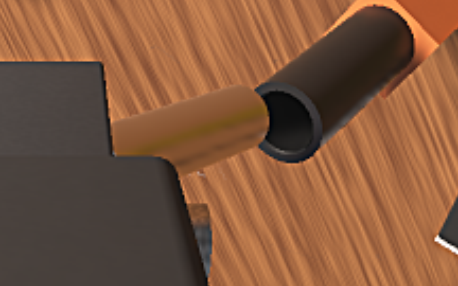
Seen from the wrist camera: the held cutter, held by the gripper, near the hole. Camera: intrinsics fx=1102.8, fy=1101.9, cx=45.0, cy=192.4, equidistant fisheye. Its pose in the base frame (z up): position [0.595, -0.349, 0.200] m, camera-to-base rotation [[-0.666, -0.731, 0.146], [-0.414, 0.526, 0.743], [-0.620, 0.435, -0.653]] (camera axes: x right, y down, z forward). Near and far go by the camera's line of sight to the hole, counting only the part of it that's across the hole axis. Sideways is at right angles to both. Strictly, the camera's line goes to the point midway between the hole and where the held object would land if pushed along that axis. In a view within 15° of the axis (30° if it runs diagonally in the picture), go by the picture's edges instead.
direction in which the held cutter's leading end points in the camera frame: [0.64, -0.23, 0.73]
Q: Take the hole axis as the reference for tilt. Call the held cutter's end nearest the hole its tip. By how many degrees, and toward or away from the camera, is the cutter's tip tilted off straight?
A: 8 degrees, away from the camera.
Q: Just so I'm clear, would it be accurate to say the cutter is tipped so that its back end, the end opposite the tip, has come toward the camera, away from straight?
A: Yes
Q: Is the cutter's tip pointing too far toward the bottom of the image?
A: Yes
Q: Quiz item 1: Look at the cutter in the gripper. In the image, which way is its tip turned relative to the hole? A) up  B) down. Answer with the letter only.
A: B
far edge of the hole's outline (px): [263, 138]
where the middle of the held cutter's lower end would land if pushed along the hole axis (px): [270, 94]
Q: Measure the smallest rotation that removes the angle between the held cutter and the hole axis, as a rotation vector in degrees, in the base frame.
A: [-9, -9, 0]
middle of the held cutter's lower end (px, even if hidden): [243, 116]
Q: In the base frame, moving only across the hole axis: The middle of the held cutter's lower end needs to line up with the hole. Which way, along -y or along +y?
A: +y
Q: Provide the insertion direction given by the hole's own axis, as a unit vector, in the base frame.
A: [0.00, 0.00, -1.00]
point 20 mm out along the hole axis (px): [210, 183]
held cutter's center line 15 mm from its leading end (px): [183, 137]
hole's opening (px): [282, 123]
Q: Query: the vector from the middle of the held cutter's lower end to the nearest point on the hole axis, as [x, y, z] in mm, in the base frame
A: [-4.0, 1.9, 0.0]
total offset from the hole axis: 4.4 mm
